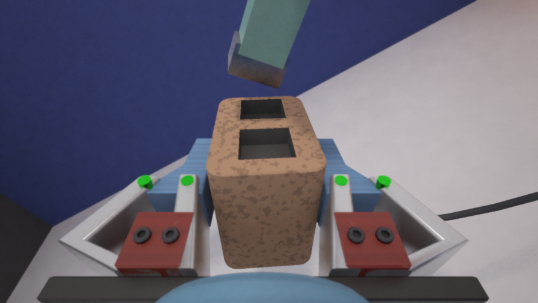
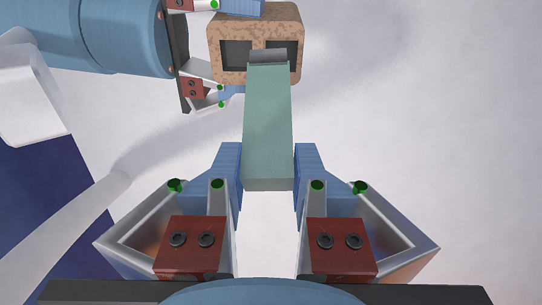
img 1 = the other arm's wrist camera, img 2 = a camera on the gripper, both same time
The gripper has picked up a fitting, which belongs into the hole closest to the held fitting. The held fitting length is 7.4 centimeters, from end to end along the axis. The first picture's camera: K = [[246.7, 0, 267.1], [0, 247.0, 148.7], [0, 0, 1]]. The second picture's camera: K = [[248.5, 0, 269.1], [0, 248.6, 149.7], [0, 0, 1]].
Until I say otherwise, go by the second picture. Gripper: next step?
Swing the fitting's rear end 20.9° toward the camera, pivoting on its tip. Turn it 3.7° clockwise, as seen from its rear end. Shift the fitting 0.7 cm right and 0.4 cm away from the camera. Then guide it straight in.
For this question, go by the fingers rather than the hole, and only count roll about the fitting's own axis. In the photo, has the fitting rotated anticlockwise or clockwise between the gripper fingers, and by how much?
It has rotated 3.6° anticlockwise between the fingers.
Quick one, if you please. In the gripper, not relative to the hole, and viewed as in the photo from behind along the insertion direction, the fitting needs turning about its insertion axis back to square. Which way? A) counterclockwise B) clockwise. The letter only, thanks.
B
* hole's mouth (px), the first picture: (262, 108)
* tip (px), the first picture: (251, 72)
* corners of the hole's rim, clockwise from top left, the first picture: (241, 100), (281, 98), (286, 117), (240, 119)
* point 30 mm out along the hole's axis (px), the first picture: (260, 40)
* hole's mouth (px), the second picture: (281, 56)
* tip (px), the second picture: (269, 62)
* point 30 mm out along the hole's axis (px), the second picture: (282, 77)
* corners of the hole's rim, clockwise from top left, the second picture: (265, 40), (298, 40), (295, 72), (265, 71)
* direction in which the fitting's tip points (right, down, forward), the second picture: [0.01, -0.88, 0.47]
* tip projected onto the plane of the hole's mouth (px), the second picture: (269, 50)
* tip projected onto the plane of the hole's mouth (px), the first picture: (253, 116)
